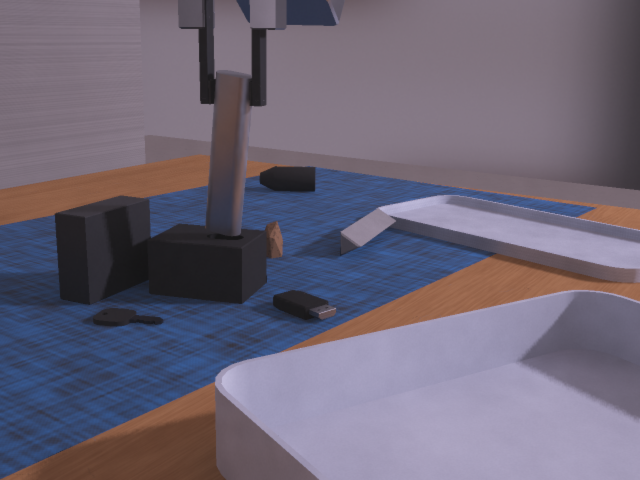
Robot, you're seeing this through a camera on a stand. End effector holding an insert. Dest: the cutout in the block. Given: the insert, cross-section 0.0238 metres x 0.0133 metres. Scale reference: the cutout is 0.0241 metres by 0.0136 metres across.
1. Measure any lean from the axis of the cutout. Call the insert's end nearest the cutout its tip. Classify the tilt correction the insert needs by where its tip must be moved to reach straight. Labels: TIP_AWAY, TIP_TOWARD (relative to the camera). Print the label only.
TIP_TOWARD
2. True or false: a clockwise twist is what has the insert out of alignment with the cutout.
True
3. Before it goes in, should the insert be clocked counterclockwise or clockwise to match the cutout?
counterclockwise
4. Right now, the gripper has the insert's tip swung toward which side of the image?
Left
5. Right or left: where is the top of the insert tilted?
right
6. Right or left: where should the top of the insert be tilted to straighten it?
left
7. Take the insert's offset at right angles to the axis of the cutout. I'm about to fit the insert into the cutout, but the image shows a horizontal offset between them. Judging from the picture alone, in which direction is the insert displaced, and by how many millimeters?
Left, 1.5 mm.
